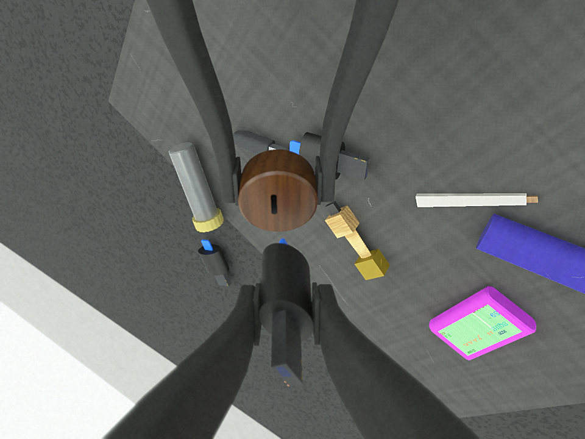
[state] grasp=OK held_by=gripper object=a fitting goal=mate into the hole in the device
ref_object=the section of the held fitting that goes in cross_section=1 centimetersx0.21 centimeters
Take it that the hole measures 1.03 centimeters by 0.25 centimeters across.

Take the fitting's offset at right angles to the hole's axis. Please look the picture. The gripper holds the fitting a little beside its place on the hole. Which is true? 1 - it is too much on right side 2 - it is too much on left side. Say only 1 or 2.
1
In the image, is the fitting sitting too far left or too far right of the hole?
Right
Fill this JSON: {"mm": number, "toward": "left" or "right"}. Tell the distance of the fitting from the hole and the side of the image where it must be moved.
{"mm": 5, "toward": "left"}
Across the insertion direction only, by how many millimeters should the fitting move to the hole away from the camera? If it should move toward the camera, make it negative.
-12 mm
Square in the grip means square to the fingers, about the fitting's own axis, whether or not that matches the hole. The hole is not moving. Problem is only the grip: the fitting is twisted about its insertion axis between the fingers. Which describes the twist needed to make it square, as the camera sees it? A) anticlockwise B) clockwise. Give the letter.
B
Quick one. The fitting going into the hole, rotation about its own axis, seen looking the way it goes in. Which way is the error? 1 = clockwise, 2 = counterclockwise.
2
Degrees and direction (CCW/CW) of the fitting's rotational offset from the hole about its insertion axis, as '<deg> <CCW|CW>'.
22 CCW
